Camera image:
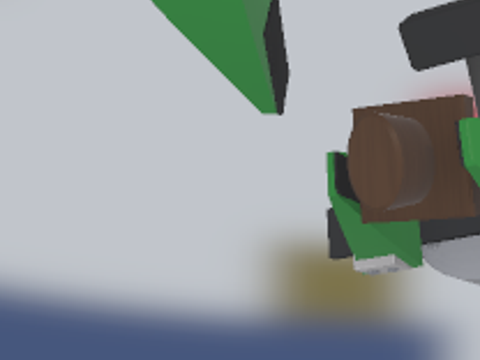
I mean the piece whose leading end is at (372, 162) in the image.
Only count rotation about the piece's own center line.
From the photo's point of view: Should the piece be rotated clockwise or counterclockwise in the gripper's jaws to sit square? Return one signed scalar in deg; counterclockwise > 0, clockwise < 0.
+7

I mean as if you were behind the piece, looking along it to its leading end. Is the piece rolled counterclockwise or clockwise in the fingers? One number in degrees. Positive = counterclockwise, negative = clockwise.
+7

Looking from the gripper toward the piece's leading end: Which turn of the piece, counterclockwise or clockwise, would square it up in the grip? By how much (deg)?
7° clockwise

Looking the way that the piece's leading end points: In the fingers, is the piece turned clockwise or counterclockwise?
Counterclockwise
